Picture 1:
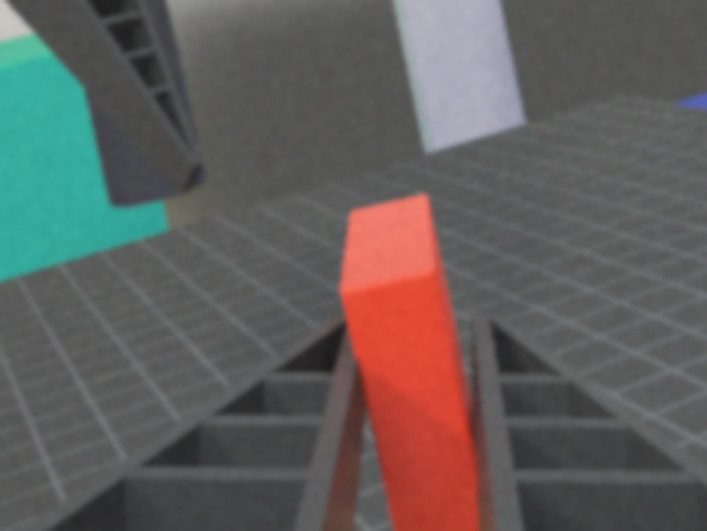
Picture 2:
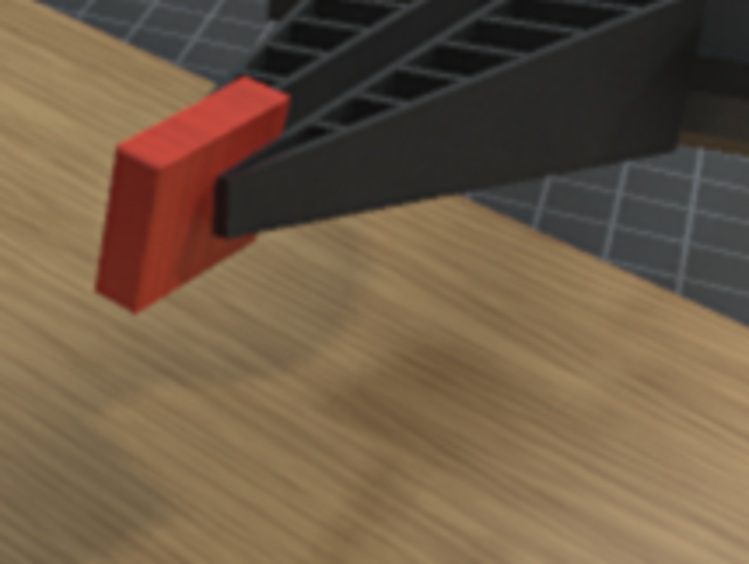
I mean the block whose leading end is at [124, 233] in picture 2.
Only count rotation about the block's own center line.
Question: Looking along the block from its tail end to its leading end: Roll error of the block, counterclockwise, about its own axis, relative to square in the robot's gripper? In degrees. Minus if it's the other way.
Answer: 12.6

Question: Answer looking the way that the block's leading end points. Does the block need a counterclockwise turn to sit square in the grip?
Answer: no
